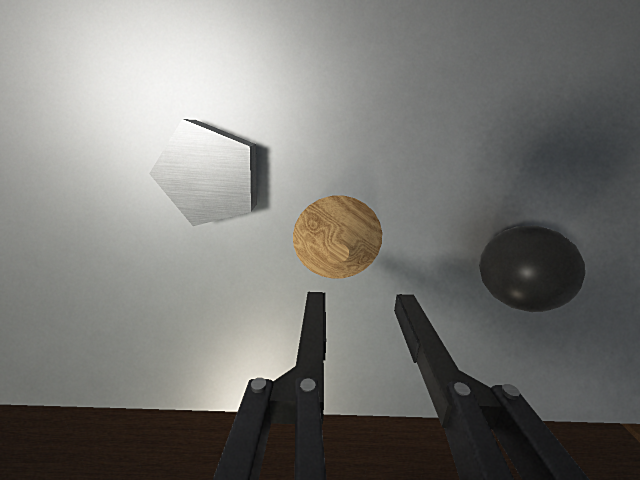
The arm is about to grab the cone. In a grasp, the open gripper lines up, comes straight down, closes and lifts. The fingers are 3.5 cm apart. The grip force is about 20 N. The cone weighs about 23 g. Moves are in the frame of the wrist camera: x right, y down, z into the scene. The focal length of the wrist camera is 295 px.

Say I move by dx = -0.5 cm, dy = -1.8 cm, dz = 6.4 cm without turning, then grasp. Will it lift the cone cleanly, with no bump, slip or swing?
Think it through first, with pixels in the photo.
Open fingertips: (316, 256) and (365, 257)
Their height above the table: 1.8 cm
Way in: clear.
The fingers overlap it by 0.8 cm from their tips.
They meet a corner or a slope.
That's too steep for friction to hold.
Answer: No
